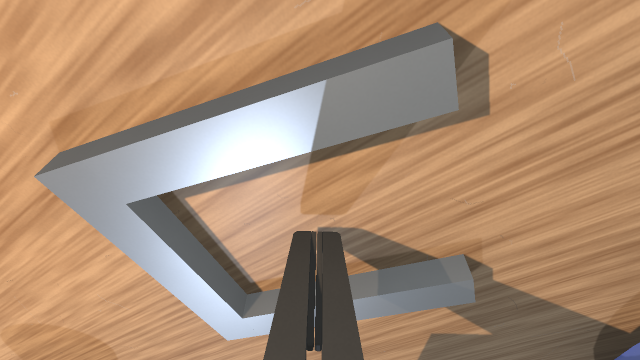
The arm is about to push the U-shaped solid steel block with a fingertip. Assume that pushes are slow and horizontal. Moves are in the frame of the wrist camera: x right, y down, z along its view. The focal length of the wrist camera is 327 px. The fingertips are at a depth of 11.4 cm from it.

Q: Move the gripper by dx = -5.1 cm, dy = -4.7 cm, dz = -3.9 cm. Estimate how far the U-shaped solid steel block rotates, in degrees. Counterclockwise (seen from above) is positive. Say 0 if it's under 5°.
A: 10
